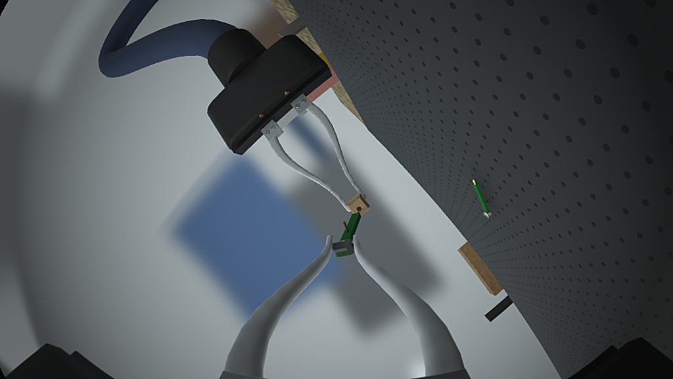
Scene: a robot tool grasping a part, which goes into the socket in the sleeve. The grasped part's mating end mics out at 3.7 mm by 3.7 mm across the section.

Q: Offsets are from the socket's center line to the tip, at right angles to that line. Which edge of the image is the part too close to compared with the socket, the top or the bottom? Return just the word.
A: top
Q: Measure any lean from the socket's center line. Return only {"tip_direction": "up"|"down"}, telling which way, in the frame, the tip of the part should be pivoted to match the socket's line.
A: {"tip_direction": "down"}
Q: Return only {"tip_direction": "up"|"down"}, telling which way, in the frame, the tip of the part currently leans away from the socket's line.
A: {"tip_direction": "up"}
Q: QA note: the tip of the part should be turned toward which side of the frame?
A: Left
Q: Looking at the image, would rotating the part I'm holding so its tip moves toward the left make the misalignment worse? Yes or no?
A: No
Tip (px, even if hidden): [357, 212]
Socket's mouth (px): [359, 208]
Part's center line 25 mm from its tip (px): [352, 225]
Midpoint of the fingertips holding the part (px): [343, 237]
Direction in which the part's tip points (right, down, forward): [0.22, -0.29, 0.93]
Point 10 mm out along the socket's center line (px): [360, 211]
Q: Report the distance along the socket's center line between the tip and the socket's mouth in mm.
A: Hard to tell when looking along the axis: about 15 to 37 mm. A look from the side would settle it.
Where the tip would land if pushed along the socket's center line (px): [356, 207]
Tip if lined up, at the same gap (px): [361, 214]
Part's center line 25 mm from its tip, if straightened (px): [360, 220]
